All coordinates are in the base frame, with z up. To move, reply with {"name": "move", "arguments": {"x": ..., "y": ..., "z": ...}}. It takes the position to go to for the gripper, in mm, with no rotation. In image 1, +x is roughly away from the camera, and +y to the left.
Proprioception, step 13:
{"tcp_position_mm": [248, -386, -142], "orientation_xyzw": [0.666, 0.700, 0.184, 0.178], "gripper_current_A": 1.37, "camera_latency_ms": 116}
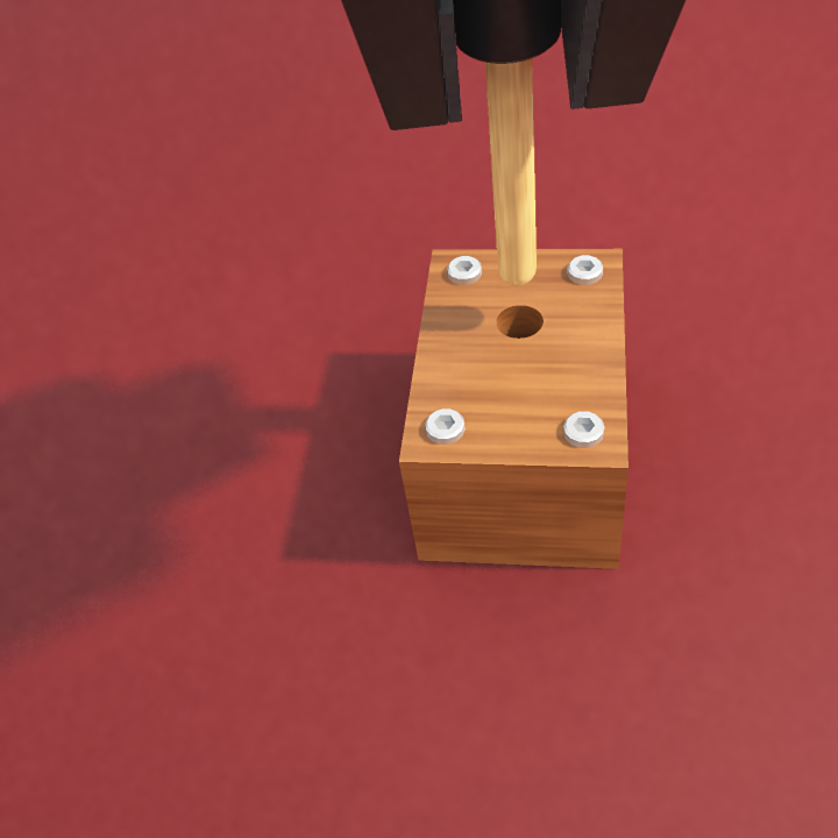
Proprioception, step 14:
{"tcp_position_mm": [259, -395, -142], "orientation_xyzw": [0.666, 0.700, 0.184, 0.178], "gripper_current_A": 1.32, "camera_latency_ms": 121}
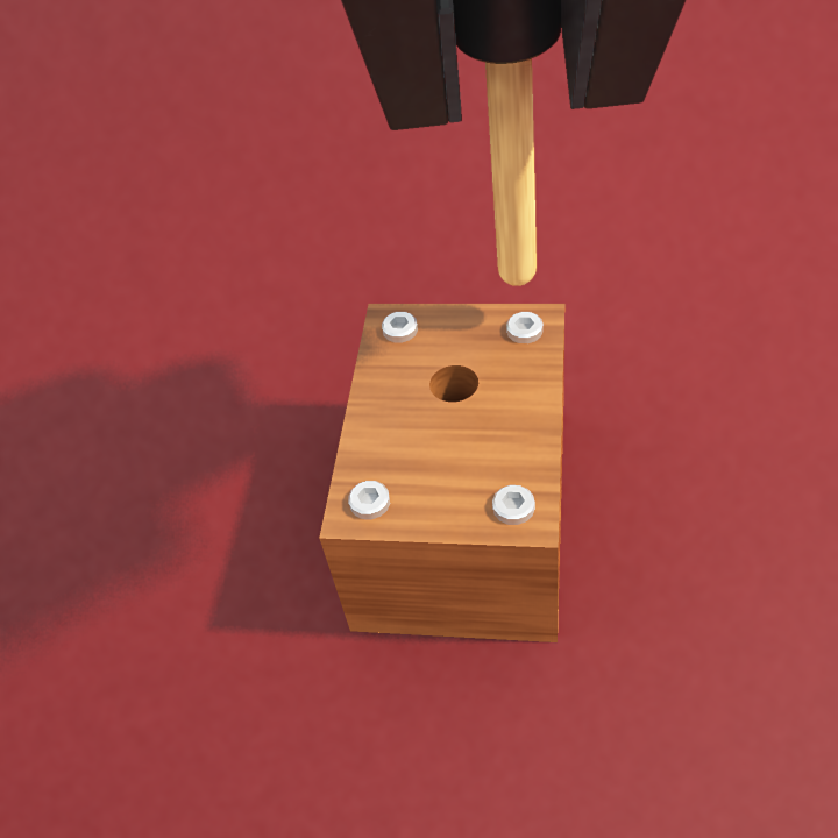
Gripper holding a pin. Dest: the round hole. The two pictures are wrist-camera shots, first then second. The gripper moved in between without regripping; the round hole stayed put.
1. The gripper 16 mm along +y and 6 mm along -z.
{"name": "move", "arguments": {"x": 259, "y": -379, "z": -148}}
